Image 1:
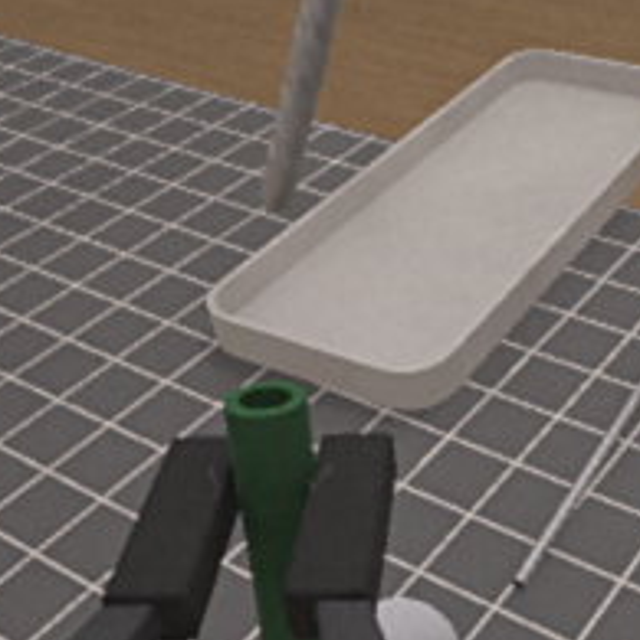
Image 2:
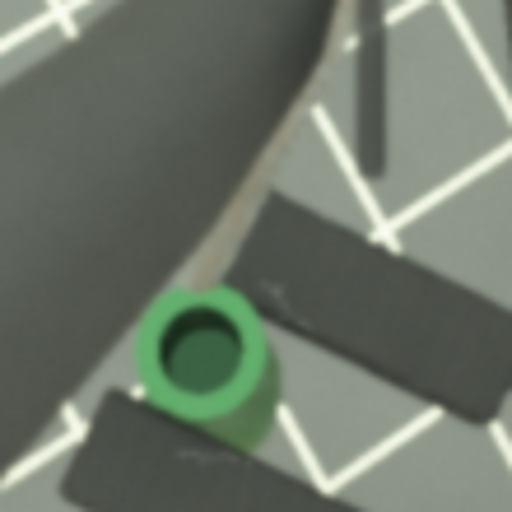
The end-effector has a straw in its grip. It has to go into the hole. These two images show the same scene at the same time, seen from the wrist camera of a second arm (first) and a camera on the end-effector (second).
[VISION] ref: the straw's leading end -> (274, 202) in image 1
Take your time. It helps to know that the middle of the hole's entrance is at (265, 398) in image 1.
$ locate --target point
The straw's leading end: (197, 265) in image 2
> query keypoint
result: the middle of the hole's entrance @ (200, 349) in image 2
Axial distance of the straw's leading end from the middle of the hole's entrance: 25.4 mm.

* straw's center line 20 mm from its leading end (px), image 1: (312, 40)
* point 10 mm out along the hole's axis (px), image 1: (254, 326)
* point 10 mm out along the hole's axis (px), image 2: (197, 342)
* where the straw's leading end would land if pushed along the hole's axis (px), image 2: (204, 293)
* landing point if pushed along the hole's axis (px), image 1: (299, 392)
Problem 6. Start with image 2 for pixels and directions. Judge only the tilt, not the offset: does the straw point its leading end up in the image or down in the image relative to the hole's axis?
down
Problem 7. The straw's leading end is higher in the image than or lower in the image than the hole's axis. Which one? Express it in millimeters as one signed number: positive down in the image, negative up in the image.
-4
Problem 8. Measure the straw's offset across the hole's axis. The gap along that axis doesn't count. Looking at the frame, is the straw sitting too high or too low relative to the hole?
Too high
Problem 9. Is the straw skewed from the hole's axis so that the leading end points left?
yes
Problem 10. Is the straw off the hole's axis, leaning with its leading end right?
no
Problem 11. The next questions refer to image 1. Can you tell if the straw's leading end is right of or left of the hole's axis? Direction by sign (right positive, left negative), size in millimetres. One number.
+4
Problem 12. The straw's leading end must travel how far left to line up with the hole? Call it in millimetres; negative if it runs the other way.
+4
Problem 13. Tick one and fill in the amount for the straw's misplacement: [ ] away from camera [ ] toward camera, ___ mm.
Away from camera, 1 mm
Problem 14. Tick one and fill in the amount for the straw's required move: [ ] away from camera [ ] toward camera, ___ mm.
Toward camera, 1 mm
